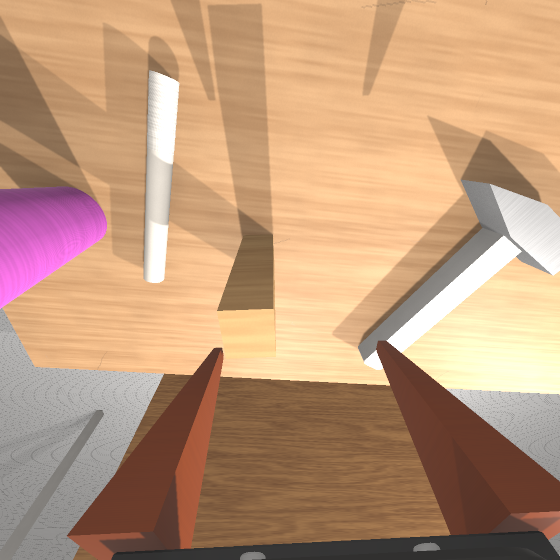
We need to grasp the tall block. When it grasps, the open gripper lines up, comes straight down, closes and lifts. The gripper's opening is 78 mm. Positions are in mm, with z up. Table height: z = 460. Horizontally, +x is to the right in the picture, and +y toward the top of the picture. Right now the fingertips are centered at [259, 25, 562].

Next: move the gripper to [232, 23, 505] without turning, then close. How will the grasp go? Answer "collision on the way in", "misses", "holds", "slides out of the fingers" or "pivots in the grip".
holds

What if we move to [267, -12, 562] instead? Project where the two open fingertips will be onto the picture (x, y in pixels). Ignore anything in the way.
[242, 398] and [376, 392]

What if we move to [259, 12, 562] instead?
[225, 369] and [371, 363]

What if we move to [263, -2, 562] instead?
[234, 387] and [372, 381]

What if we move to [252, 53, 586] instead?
[180, 344] and [397, 335]
